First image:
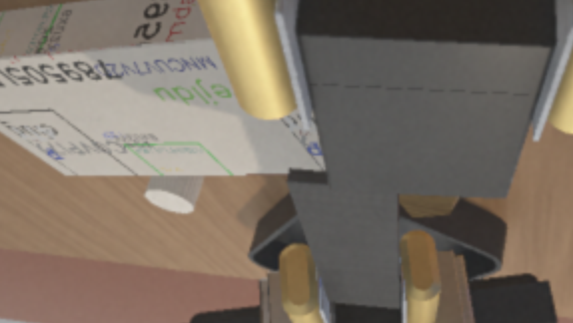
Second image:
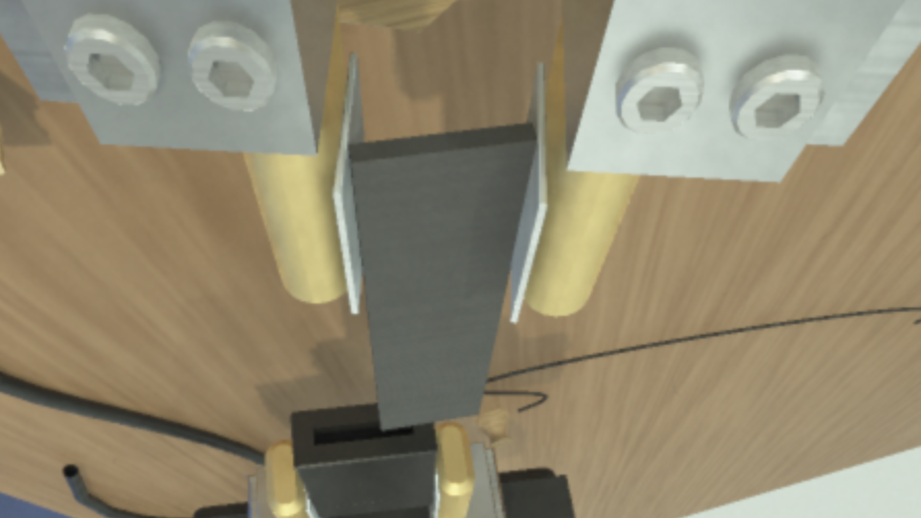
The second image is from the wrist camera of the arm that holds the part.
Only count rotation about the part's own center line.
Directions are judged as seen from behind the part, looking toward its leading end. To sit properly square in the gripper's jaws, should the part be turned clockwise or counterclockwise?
Clockwise
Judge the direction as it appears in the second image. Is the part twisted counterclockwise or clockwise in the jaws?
Counterclockwise
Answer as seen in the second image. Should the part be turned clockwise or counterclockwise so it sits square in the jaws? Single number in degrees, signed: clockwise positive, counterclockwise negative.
13
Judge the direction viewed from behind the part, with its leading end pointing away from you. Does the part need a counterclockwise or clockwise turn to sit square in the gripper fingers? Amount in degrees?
13° clockwise
